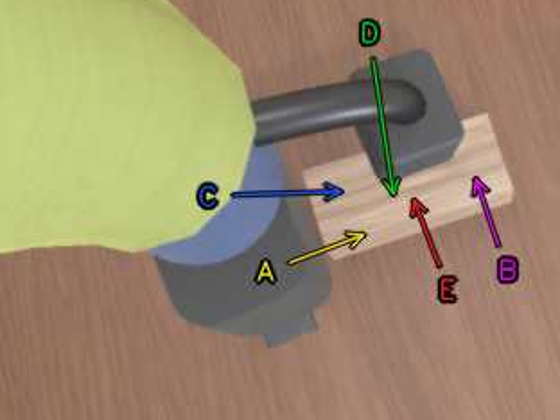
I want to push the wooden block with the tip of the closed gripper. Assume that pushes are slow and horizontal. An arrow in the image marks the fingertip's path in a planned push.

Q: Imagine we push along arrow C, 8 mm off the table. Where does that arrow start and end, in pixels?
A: From (233, 195) to (340, 191)

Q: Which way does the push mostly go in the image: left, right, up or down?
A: right

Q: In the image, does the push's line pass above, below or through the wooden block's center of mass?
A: Through it

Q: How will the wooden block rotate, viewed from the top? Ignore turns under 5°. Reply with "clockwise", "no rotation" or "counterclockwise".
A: no rotation
